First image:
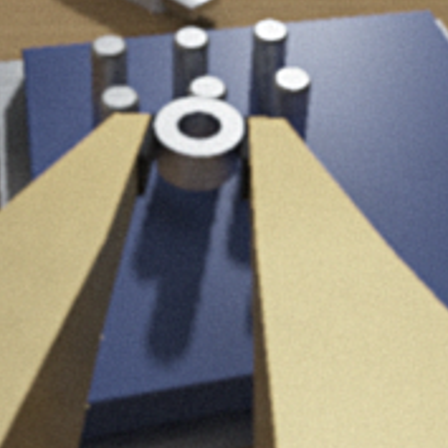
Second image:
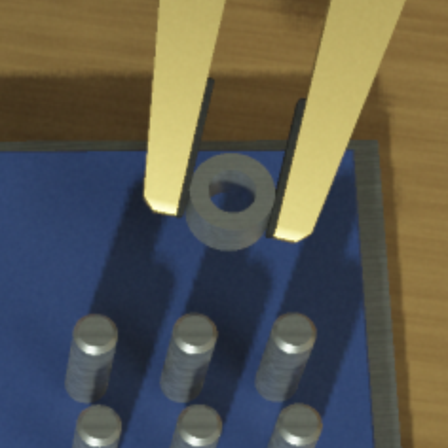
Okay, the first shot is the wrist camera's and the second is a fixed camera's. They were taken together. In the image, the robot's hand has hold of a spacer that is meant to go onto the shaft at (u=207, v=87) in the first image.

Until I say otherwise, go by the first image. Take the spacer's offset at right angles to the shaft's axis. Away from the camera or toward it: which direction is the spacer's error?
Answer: Toward the camera.
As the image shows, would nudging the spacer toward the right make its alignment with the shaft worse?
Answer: No
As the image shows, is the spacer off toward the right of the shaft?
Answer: No
